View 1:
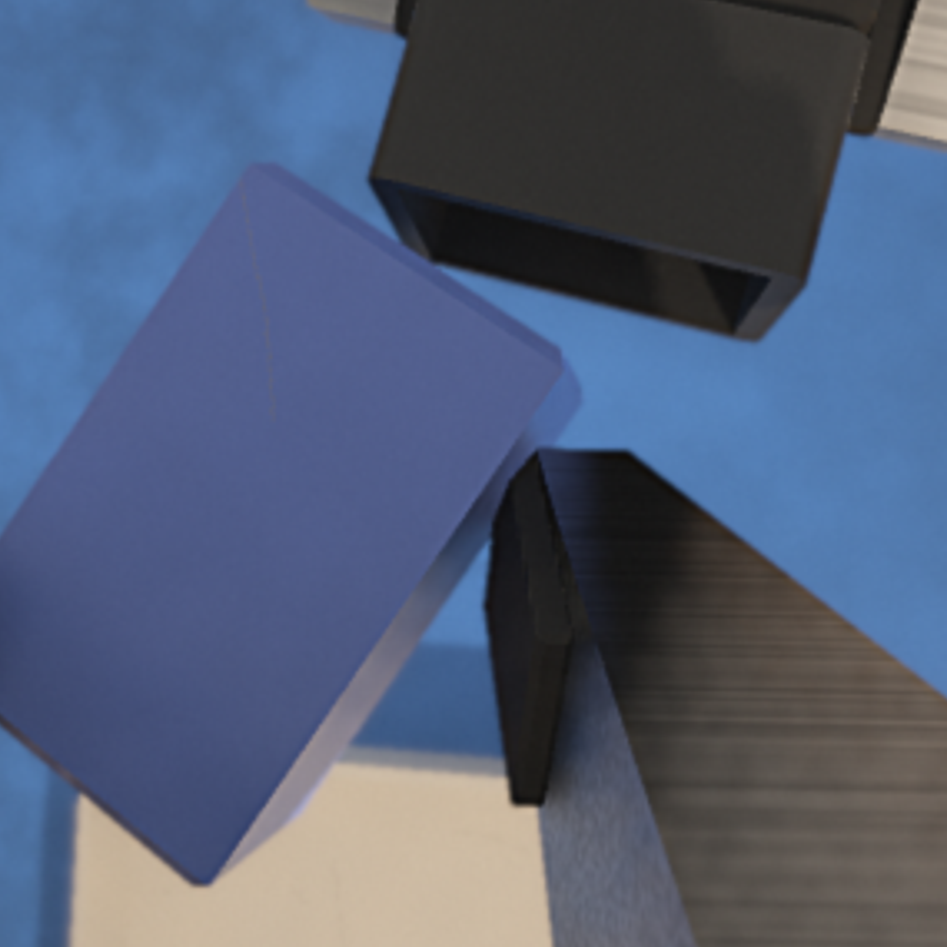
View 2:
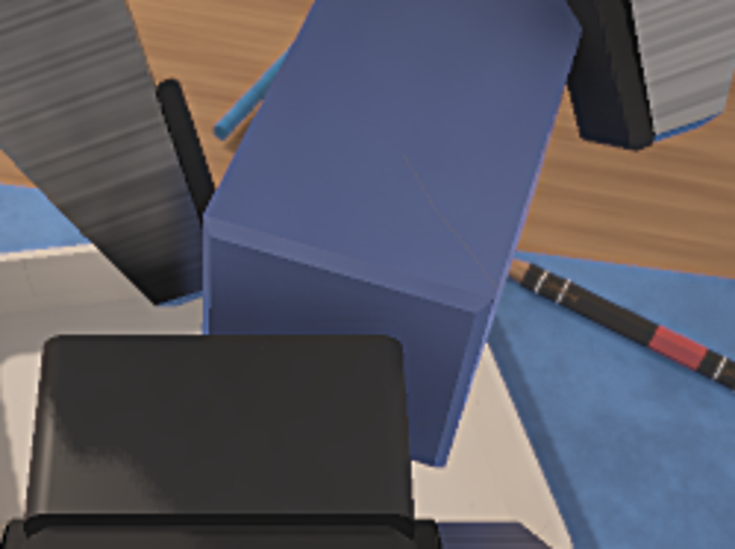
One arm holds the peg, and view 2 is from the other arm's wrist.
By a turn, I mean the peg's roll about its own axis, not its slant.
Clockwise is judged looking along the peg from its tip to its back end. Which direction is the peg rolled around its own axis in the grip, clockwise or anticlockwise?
clockwise

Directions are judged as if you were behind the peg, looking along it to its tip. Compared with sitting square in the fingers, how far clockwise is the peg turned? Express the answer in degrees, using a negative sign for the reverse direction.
-17

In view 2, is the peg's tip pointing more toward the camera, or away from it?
toward

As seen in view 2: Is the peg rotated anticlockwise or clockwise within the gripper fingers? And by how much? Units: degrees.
clockwise, 17°

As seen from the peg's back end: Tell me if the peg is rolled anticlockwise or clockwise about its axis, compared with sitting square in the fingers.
anticlockwise
